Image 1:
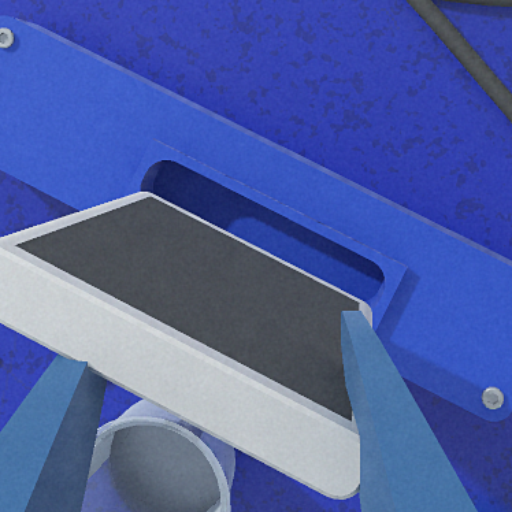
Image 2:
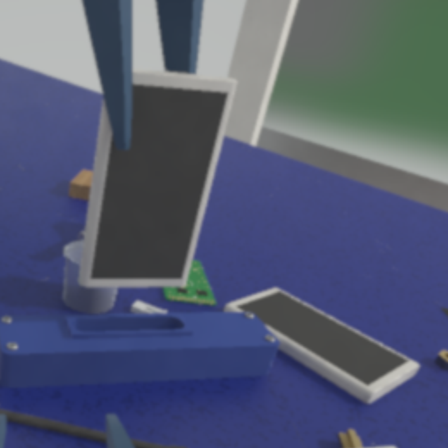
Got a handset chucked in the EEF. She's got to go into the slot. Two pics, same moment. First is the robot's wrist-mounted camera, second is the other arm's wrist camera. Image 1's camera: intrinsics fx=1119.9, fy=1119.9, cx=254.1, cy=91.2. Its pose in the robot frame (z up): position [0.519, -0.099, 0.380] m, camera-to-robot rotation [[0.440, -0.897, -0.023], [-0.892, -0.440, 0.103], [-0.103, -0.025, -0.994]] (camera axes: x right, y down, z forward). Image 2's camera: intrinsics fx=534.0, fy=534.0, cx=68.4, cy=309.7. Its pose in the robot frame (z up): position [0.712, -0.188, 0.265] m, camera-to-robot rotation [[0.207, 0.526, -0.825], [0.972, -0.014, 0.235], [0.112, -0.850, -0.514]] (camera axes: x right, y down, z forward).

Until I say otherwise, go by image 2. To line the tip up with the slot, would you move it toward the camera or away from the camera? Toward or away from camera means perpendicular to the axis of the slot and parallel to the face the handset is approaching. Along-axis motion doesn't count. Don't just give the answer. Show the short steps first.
Tip at [132, 283], slot at [129, 323]
Gap along the axis ≈ 23.0 mm
Pushed straight in, it lands at [125, 320]
Its miss has a component of 2.8 px away from the camera
Scale that way ≈ 0.94 px/mm
Offset = 2.8 / 0.94 = 3.0 mm
Answer: toward
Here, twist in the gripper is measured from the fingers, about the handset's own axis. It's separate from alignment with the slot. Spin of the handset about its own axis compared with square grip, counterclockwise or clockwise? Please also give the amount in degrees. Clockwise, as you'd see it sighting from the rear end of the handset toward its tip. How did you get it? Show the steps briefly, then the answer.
Across its tip, its midline runs from [80, 283] to [182, 283]
Square in the fingers, that would run from [91, 295] to [169, 272]
So it's rolled about 26° clockwise
Answer: clockwise, 26°
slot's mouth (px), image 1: [261, 236]
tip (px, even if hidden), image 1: [247, 264]
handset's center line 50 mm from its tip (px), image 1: [215, 301]
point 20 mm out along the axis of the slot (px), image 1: [252, 245]
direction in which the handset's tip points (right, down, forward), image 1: [0.10, 0.02, 0.99]
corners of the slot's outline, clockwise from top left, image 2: [70, 318], [178, 316], [187, 329], [75, 331]
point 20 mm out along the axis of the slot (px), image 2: [135, 291]
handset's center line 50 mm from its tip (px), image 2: [150, 192]
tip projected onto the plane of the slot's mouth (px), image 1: [258, 251]
